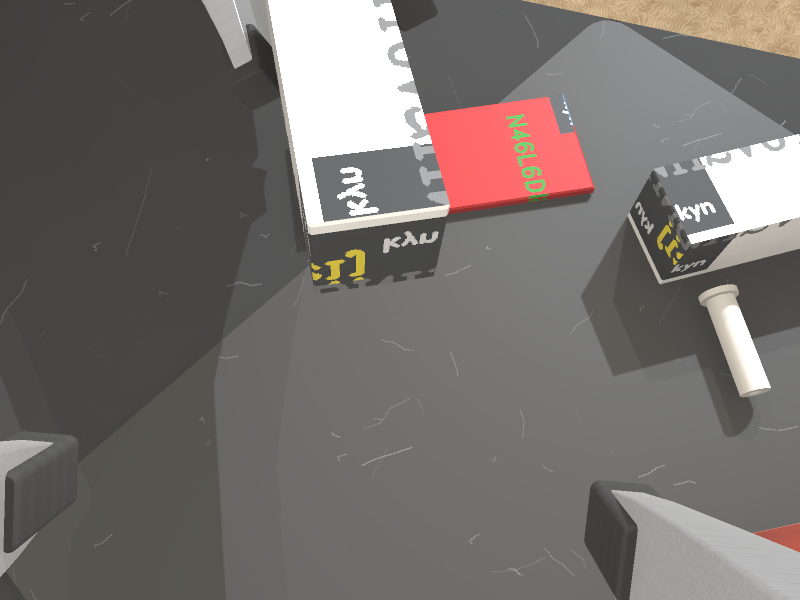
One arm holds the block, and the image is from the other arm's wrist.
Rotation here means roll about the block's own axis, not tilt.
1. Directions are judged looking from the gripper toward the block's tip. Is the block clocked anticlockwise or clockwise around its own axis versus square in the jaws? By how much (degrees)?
26° anticlockwise
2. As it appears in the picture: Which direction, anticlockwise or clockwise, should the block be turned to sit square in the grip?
anticlockwise
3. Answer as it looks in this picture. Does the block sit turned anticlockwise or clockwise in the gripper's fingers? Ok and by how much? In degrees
26° clockwise
